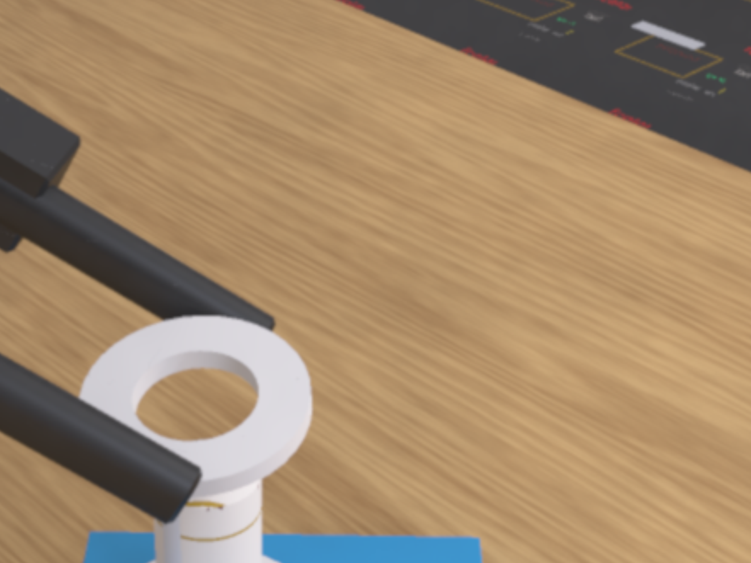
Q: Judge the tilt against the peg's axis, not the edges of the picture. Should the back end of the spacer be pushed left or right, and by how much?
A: Right, 4°

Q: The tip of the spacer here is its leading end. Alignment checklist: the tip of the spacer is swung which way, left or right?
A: right

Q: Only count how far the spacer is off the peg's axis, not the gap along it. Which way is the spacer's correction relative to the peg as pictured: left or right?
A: Right

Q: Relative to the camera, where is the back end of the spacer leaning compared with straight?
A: Toward the camera
